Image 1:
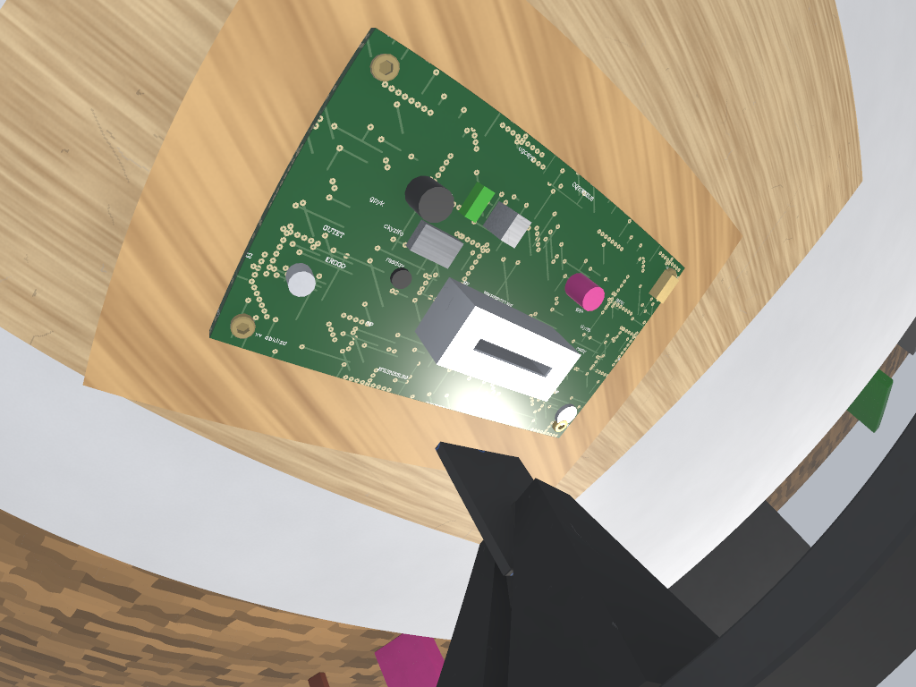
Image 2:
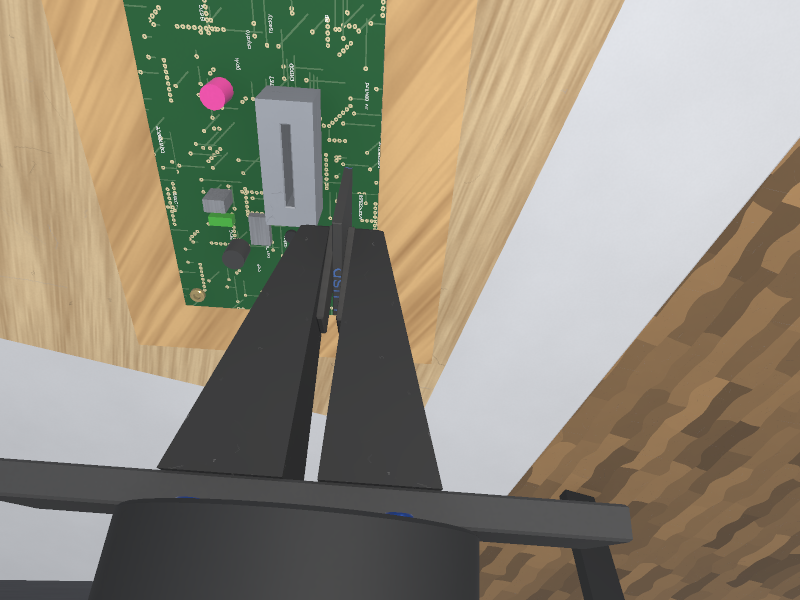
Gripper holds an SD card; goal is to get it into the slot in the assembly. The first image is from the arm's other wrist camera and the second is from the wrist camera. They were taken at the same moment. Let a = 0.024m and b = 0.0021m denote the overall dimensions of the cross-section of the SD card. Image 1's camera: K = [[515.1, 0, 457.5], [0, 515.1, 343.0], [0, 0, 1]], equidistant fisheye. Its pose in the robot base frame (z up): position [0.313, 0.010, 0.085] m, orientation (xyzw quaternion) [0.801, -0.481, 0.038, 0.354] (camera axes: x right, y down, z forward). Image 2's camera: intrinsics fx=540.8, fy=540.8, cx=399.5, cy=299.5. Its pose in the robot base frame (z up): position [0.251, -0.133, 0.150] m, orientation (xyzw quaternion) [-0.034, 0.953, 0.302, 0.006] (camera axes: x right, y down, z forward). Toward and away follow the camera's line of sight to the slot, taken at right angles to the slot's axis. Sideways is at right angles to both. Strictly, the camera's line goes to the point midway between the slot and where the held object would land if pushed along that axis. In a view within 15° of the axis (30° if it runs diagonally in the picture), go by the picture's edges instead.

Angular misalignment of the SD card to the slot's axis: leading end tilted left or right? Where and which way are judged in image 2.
left

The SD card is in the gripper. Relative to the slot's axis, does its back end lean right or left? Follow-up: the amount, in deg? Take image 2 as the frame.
2° right

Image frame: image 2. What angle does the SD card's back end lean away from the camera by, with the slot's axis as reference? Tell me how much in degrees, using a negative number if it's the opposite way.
-1
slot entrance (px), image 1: [515, 359]
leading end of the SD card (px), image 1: [479, 452]
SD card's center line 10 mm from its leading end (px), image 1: [499, 486]
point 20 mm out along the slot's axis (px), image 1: [561, 413]
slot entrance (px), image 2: [287, 167]
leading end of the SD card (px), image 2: [348, 209]
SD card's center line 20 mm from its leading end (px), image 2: [341, 245]
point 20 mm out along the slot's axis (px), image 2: [271, 197]
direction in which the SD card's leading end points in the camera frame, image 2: [0.00, -0.57, 0.82]
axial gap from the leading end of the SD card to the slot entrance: 13.0 mm
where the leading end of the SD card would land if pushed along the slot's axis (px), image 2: [353, 189]
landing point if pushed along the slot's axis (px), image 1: [455, 415]
